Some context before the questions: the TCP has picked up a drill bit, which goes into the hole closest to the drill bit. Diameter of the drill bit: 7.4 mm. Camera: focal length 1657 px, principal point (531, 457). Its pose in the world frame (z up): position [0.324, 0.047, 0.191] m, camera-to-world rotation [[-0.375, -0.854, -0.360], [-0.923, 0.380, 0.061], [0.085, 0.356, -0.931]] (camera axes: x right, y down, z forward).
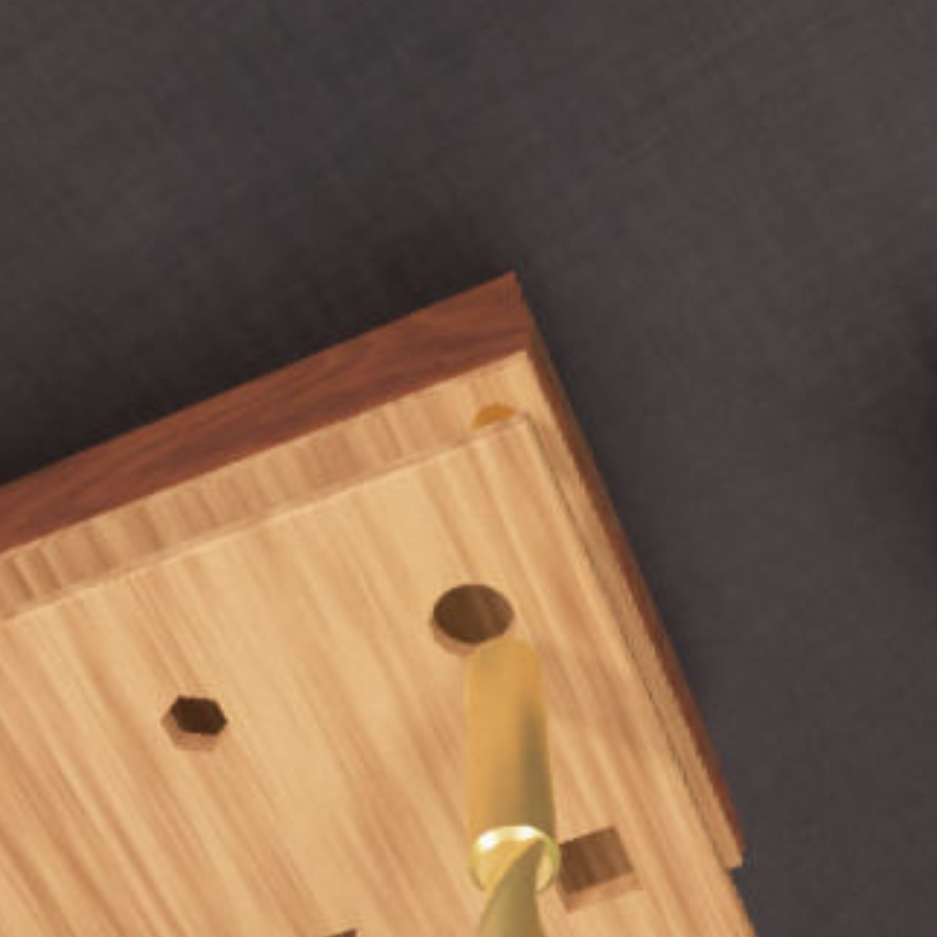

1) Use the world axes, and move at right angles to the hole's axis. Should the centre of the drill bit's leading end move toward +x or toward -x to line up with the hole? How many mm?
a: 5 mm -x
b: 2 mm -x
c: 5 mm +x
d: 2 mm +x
c
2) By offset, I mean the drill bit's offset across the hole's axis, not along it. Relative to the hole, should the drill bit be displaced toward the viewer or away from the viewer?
Toward the viewer
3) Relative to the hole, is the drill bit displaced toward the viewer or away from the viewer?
Away from the viewer
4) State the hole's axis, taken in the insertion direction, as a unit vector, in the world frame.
[0.00, -0.08, -1.00]
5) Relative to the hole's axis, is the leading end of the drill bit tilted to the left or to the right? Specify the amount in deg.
2° left
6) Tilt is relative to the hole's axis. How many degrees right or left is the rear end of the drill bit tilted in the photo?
2° right.
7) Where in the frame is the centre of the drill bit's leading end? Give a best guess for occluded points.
(503, 666)
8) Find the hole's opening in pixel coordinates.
(473, 623)
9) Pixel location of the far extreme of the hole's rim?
(472, 660)
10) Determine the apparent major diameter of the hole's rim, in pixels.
84
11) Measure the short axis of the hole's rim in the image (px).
74
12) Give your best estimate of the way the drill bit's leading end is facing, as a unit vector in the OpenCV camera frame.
[-0.04, -0.40, 0.91]
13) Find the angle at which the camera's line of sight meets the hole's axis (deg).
28
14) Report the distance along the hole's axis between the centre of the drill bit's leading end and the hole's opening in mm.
1 mm
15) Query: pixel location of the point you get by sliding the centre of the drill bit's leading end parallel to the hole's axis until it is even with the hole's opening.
(504, 659)
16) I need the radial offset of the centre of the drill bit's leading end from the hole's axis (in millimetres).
5
